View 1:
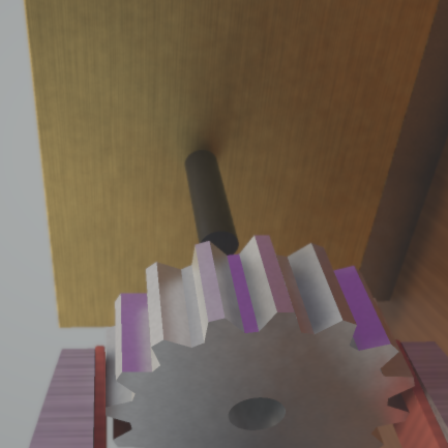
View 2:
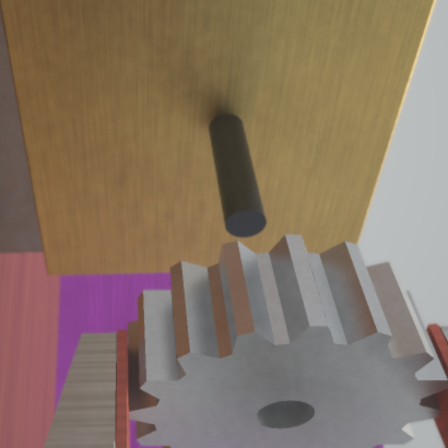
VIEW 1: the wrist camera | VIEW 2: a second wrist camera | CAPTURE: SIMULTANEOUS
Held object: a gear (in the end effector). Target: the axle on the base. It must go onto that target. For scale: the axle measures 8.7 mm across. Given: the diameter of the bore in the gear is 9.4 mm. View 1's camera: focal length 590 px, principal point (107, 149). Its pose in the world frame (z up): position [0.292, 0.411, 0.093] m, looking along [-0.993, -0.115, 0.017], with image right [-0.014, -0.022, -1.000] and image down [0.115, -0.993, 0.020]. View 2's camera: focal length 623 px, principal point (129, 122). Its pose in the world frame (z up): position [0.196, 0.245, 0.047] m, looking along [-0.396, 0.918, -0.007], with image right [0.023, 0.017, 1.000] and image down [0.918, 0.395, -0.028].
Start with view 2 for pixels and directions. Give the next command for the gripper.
It's lined up and straight, so slide it straight on.
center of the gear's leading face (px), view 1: (239, 334)
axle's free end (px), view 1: (219, 245)
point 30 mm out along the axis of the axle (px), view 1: (245, 361)
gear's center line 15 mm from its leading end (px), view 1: (255, 408)
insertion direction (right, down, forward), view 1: [0.00, -0.56, 0.83]
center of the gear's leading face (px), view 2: (266, 326)
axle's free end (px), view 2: (245, 224)
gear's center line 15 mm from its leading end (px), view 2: (283, 408)
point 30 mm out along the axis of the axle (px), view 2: (272, 355)
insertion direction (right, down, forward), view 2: [-0.01, -0.63, 0.77]
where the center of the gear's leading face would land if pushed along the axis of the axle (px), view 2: (245, 224)
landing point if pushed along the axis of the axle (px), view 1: (219, 245)
